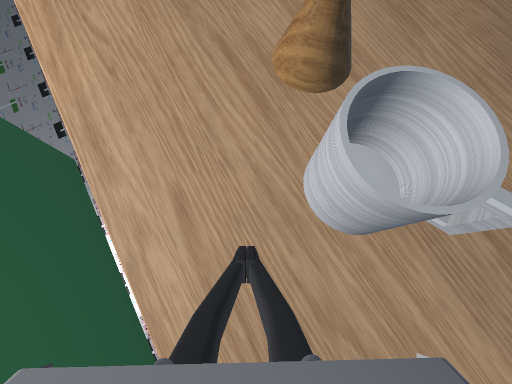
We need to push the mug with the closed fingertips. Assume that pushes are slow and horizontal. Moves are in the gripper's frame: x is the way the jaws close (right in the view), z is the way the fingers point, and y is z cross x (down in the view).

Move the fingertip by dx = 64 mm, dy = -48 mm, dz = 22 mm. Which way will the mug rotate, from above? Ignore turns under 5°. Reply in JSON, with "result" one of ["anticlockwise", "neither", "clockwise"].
{"result": "clockwise"}
